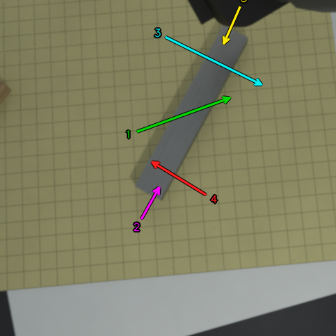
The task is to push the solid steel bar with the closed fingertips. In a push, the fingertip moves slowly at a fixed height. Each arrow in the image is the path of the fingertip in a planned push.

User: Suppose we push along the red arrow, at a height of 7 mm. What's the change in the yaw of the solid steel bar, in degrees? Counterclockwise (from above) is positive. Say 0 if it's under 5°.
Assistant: -15

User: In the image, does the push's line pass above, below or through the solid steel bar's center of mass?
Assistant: Below it

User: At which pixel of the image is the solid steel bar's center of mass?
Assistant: (193, 111)

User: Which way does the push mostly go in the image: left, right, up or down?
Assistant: left

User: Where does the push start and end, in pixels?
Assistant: From (205, 194) to (152, 162)
